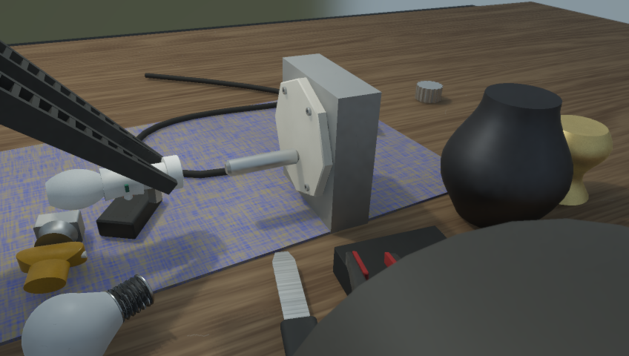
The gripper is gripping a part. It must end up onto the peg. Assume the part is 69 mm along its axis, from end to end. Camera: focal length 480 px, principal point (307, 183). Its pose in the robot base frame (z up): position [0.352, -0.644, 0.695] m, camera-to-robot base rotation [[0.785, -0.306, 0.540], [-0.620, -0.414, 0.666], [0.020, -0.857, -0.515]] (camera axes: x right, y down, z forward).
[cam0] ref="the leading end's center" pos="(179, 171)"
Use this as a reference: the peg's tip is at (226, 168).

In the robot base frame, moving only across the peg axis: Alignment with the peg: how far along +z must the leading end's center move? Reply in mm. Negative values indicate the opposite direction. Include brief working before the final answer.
Move down in the image ≈ 3.6 mm, along [-0.12, -0.48, -0.87]
Move farther from the camera ≈ 6.1 mm, along [0.21, 0.85, -0.49]
z: 3.6 × -0.87 + 6.1 × -0.49 = -6.1 mm
So: -6.1
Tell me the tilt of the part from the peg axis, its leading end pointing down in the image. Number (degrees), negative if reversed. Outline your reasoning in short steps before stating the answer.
Leading end at (179, 171)
50 mm back along its center line: (86, 187)
If it were straight, that would be at (86, 188)
The difference has a component of 1.1 px up in the image
At about 1.86 px/mm, that's 1.1 / 1.86 = 0.6 mm
Its tail end leans asin(0.6 / 50) = 1° that way, so its leading end points down in the image
So: 1
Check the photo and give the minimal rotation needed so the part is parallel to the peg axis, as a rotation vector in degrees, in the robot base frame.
[-1, -2, -3]
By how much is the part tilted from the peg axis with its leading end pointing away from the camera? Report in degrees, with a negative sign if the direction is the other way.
3
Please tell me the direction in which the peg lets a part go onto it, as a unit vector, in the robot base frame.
[0.97, -0.24, 0.00]
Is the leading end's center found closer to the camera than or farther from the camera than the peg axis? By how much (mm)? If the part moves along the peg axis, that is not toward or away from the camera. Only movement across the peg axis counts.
Can't tell exactly from this view: somewhere between 13.0 mm closer and 0.0 mm. A closer look or another angle would help.
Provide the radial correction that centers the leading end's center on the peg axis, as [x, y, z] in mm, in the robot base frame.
[0.9, 3.4, -6.1]
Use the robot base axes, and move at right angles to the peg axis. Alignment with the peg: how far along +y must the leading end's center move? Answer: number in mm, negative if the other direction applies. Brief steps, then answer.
Move down in the image ≈ 3.6 mm, along [-0.12, -0.48, -0.87]
Move farther from the camera ≈ 6.1 mm, along [0.21, 0.85, -0.49]
y: 3.6 × -0.48 + 6.1 × 0.85 = 3.5 mm
So: 3.5
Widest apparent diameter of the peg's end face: 10 px
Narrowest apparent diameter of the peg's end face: 2 px
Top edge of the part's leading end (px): (176, 155)
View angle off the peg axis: 78 degrees
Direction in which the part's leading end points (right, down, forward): [0.89, -0.18, 0.42]
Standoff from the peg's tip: 28.3 mm
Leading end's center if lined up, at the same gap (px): (179, 177)
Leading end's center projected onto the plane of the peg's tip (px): (227, 162)
